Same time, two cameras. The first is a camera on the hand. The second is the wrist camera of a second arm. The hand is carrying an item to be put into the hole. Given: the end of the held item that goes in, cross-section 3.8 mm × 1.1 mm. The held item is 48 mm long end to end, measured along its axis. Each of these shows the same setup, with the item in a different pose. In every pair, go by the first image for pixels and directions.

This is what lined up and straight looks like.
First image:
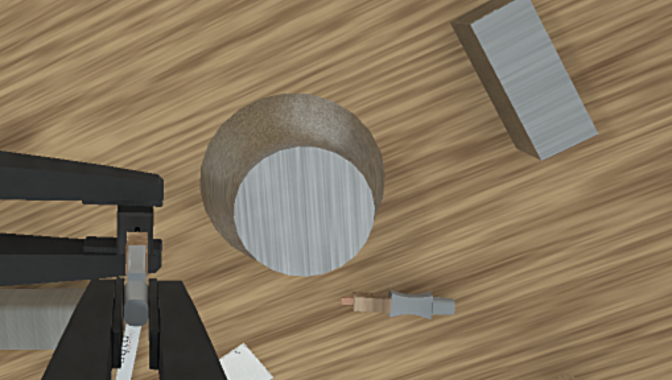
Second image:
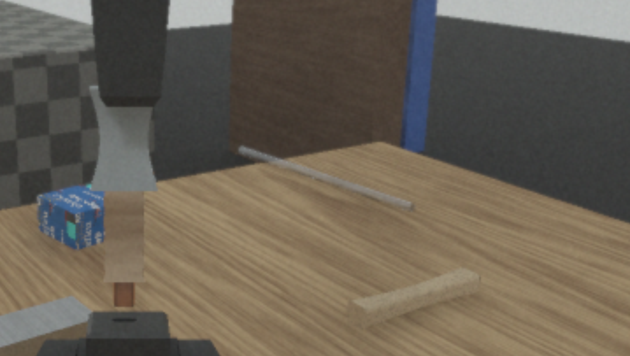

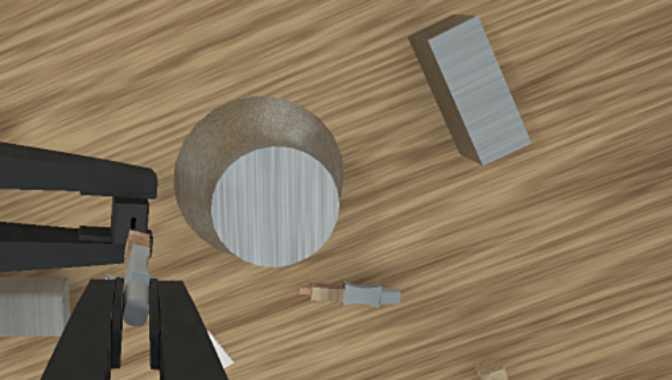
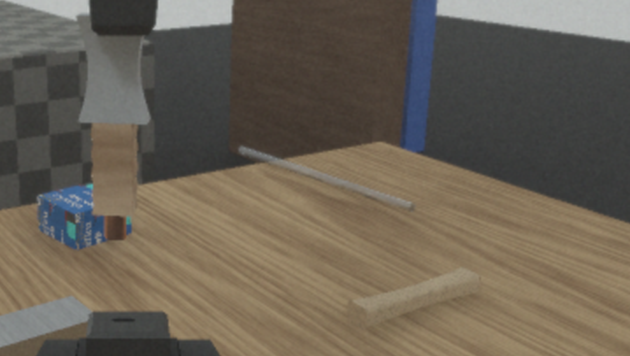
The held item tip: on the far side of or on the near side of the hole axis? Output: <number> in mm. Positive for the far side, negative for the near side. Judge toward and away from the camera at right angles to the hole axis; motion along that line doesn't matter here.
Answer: -1.4
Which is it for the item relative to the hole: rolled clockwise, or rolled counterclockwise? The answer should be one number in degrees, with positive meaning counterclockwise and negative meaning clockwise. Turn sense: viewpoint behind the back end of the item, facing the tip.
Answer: -8.7
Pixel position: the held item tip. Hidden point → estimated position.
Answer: (137, 236)
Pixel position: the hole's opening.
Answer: (133, 223)

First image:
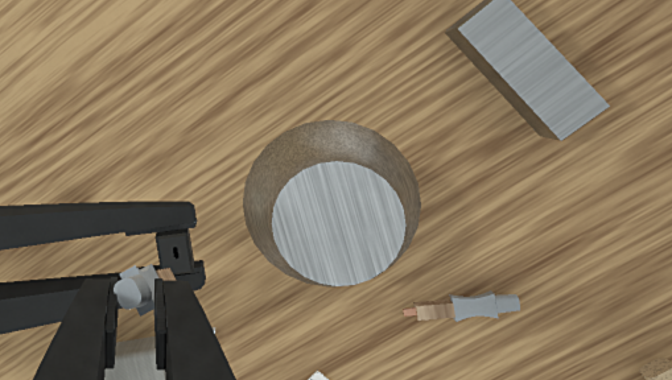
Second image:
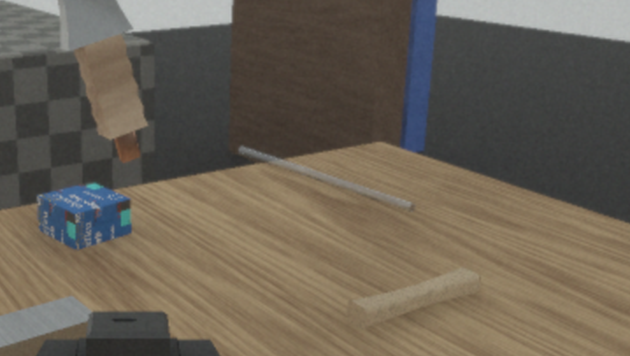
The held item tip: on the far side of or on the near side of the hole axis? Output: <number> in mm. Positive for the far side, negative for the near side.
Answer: 1.4
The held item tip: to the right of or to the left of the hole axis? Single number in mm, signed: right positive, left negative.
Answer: -0.4
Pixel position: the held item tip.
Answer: (170, 282)
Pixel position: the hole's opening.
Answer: (175, 253)

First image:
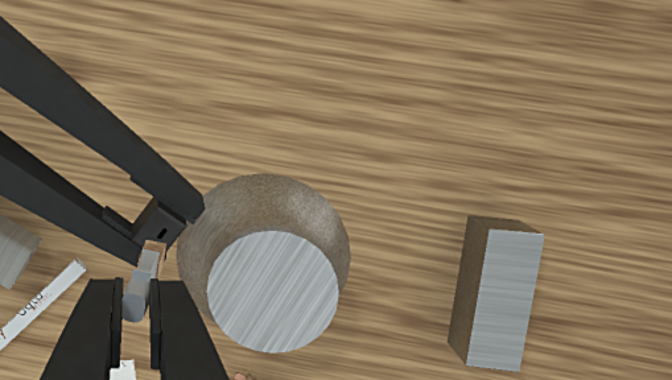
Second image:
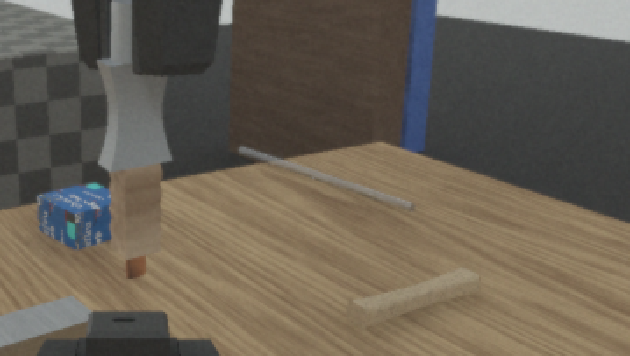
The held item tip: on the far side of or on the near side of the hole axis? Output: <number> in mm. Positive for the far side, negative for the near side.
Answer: 1.0
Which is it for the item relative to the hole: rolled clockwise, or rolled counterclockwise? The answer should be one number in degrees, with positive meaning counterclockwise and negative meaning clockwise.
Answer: 27.6
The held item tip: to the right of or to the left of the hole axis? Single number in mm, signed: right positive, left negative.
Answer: -2.0
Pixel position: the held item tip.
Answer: (156, 247)
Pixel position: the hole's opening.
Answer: (162, 234)

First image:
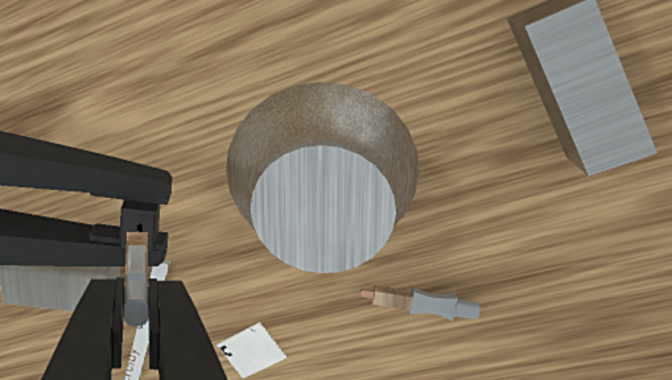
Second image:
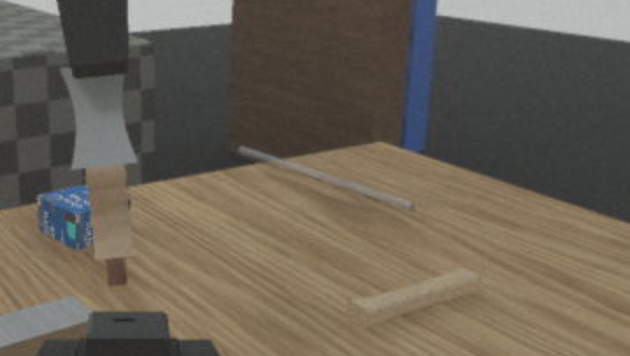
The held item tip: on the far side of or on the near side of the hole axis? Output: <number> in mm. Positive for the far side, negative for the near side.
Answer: -1.0
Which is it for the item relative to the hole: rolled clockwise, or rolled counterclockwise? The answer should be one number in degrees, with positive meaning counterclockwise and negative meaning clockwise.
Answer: 2.3
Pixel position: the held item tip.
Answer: (137, 236)
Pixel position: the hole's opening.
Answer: (139, 229)
